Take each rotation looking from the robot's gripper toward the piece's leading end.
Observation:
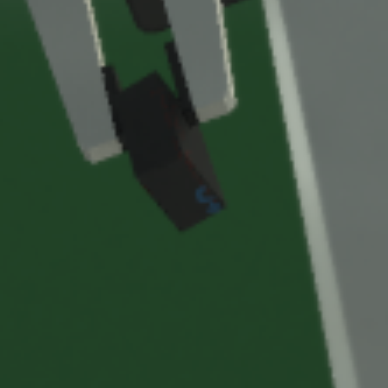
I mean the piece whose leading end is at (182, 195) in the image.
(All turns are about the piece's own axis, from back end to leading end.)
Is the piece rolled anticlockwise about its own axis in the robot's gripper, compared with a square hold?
No
